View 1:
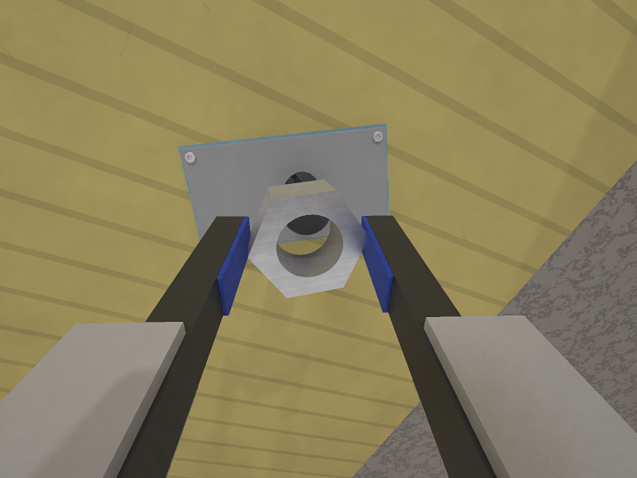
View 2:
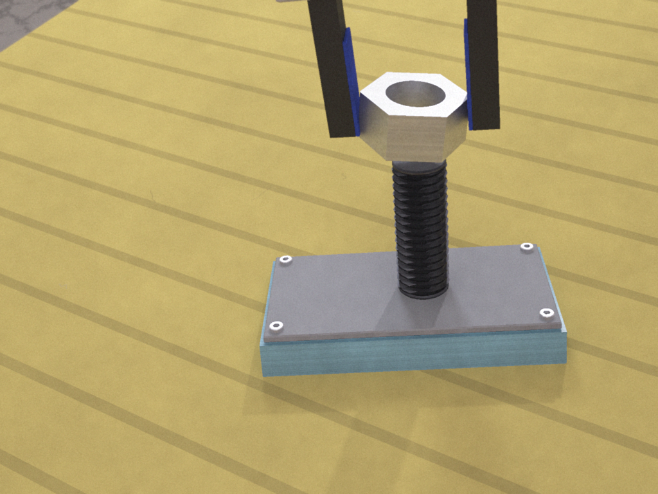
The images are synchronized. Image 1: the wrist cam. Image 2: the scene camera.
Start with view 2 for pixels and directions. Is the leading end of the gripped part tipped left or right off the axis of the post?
left

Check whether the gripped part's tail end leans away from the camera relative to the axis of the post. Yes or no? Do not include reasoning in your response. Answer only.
no

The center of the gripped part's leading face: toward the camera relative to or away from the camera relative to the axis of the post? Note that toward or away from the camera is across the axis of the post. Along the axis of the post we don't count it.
toward

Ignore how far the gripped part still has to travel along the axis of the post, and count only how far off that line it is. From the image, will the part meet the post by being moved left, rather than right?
No
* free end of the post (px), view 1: [306, 211]
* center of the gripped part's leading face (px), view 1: [302, 228]
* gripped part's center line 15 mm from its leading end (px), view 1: [307, 241]
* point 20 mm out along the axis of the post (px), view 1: [308, 222]
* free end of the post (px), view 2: [418, 159]
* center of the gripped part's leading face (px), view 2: [411, 138]
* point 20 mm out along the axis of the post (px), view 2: [417, 115]
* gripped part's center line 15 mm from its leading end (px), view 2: [414, 105]
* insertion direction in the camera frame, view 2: [0.08, 0.86, 0.50]
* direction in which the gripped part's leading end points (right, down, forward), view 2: [-0.03, 0.82, 0.58]
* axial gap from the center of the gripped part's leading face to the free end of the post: 12 mm
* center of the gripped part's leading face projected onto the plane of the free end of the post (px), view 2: [412, 164]
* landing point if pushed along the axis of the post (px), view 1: [301, 221]
